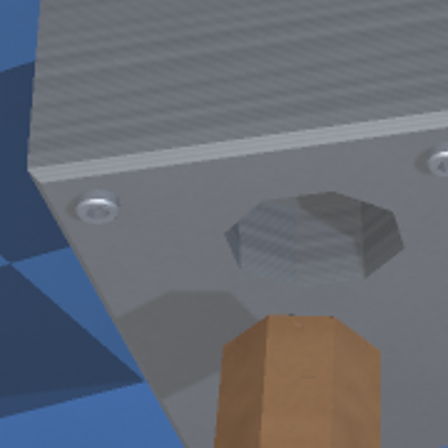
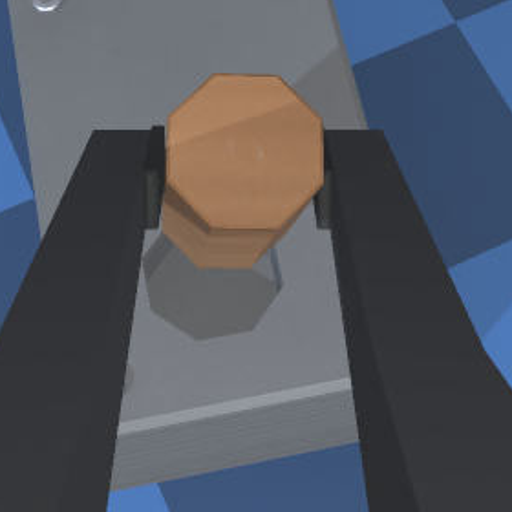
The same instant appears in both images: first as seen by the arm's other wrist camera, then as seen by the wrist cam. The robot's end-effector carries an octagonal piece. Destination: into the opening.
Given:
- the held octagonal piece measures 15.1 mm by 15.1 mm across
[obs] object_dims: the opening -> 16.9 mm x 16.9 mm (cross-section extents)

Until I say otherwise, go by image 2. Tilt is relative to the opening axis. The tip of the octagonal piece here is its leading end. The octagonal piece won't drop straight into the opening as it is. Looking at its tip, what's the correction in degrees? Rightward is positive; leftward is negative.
+3°

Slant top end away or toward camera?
away

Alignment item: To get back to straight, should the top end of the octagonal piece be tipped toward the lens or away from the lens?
The top end should be tipped 15° away from the lens.

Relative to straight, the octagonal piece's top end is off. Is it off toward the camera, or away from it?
toward

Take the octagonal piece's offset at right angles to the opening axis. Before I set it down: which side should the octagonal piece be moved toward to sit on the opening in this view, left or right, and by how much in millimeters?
Left, 1.8 millimeters

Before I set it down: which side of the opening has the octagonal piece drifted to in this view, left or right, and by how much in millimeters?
Right, 1.8 millimeters

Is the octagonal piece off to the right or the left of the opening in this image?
The right

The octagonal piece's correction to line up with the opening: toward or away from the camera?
Toward

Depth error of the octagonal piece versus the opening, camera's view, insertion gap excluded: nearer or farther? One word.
farther
